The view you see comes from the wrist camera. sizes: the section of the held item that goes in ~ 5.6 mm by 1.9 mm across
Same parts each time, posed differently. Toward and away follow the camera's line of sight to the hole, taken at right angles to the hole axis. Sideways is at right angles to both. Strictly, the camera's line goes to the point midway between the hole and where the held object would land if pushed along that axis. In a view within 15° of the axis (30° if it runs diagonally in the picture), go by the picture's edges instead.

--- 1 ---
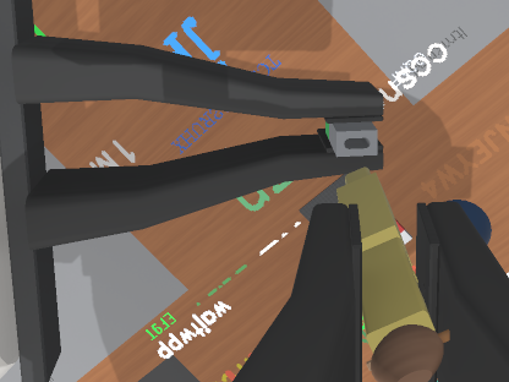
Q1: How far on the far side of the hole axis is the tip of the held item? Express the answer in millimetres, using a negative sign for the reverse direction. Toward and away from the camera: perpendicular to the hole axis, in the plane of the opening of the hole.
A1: 0.4

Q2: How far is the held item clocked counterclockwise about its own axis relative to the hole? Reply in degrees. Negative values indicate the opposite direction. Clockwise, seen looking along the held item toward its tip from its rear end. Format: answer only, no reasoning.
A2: 23

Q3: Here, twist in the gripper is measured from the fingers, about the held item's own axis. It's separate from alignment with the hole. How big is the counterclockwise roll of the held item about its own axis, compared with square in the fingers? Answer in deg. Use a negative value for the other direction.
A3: 23
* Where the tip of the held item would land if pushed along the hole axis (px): (345, 151)

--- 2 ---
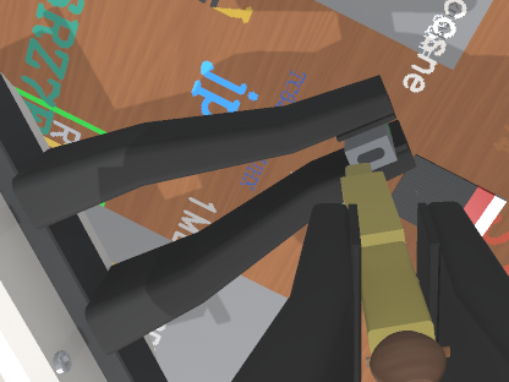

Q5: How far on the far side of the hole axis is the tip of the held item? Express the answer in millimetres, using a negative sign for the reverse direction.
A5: 1.1

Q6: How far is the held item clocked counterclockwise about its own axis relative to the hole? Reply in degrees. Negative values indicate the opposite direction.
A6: -15

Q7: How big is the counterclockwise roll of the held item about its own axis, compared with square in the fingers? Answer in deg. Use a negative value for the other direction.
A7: 8
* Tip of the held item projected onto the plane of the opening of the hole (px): (357, 162)

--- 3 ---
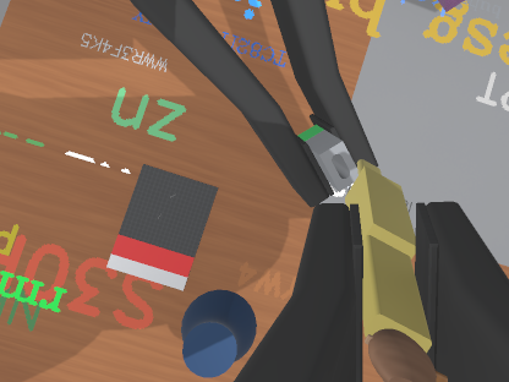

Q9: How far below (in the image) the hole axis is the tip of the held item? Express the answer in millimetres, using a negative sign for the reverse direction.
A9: -1.8

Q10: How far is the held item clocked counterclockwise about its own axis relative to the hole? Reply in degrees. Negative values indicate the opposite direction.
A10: 32

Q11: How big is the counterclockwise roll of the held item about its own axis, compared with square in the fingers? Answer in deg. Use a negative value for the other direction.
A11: -31
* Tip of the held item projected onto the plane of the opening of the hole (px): (354, 157)

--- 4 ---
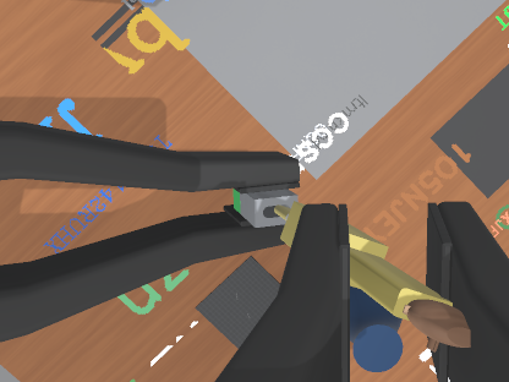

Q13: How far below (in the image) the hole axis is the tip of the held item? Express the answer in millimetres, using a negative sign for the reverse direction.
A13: -1.3

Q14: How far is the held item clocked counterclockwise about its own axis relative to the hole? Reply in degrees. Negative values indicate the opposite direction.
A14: -24

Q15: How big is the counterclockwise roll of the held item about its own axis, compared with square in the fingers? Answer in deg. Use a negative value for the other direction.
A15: -22
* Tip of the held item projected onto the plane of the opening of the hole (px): (276, 205)

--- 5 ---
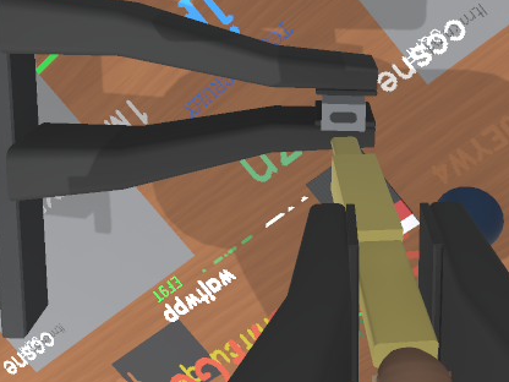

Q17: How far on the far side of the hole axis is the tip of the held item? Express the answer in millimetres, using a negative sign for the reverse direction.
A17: 2.0

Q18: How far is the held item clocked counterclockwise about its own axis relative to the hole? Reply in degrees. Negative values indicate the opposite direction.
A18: 1

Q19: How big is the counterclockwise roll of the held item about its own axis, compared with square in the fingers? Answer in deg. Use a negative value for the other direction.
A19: -2
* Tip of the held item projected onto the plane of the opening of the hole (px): (342, 126)

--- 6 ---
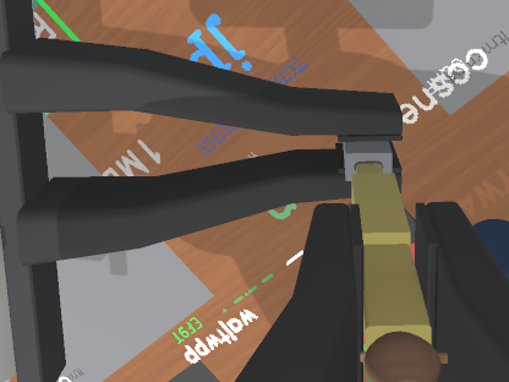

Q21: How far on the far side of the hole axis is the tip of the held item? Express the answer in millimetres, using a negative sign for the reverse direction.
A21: 0.0

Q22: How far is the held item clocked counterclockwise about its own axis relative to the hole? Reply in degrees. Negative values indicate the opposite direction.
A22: 0

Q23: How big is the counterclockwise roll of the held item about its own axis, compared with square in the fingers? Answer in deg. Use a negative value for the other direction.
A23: 0
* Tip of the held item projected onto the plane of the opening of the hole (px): (368, 167)

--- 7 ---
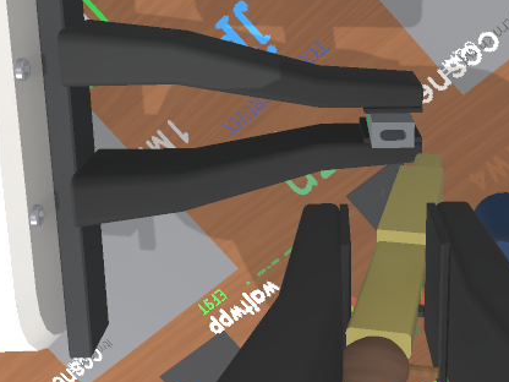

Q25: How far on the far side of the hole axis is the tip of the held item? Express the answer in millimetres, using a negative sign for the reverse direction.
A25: 2.3

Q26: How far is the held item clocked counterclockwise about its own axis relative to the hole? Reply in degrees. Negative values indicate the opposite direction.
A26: 0

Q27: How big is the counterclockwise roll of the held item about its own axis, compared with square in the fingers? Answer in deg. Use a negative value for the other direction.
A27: 0
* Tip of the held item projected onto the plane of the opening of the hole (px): (419, 135)

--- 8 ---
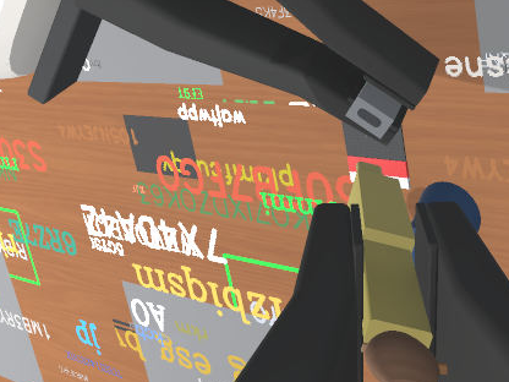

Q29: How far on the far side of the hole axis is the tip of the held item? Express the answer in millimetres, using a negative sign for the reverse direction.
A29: 1.8

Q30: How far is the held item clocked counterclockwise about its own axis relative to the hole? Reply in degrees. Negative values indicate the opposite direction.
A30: 16

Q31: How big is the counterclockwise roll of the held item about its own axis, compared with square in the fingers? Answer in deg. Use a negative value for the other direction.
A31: -16
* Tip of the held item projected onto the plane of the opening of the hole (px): (385, 134)
